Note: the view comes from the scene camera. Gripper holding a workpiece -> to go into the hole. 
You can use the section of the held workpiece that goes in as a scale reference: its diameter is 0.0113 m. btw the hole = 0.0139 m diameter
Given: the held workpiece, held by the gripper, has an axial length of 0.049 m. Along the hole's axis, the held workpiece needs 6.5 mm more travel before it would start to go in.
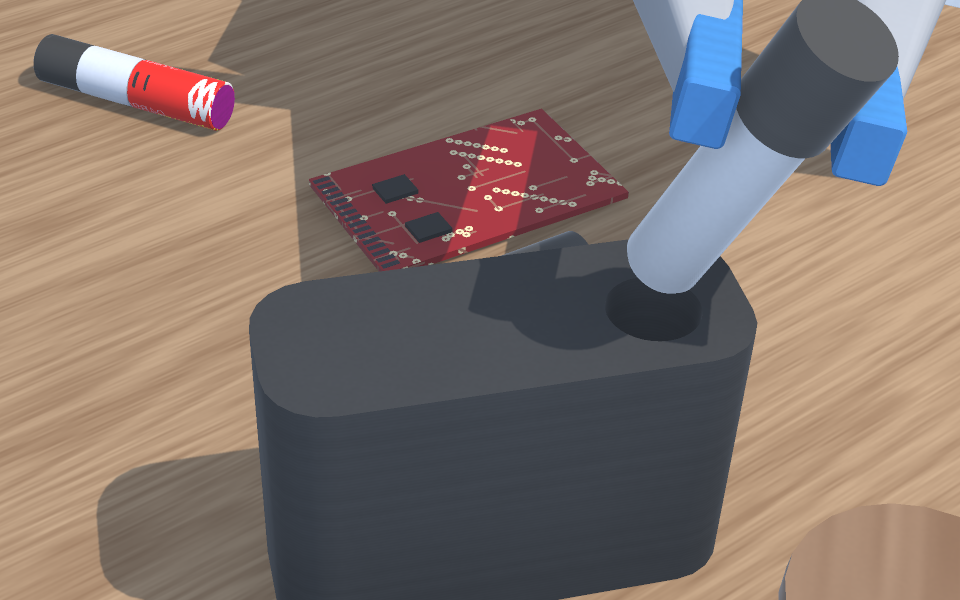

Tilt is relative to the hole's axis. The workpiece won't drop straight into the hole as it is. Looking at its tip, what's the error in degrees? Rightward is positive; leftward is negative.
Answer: -21.3°

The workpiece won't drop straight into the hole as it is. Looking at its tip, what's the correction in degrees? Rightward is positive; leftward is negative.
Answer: +21.3°

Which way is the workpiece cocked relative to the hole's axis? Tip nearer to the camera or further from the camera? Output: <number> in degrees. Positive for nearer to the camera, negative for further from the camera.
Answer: -11.8

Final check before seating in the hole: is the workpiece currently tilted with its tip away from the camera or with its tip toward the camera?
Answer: It is tilted with its tip 11.8° away from the camera.

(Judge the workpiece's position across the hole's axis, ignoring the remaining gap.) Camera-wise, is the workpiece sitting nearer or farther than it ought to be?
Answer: farther

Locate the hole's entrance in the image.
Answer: (653, 308)

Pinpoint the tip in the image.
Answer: (660, 262)

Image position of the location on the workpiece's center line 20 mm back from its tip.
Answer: (728, 180)

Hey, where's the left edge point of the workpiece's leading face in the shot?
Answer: (627, 249)

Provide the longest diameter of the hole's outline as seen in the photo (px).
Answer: 98

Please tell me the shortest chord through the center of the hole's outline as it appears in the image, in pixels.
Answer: 63

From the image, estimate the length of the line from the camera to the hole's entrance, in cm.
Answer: 22.8 cm

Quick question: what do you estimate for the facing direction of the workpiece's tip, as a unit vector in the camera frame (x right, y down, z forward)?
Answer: [-0.36, 0.52, 0.78]

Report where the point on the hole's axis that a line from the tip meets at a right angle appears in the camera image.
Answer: (658, 273)

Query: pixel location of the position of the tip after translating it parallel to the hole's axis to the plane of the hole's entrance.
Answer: (655, 297)

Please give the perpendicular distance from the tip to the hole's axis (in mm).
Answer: 2
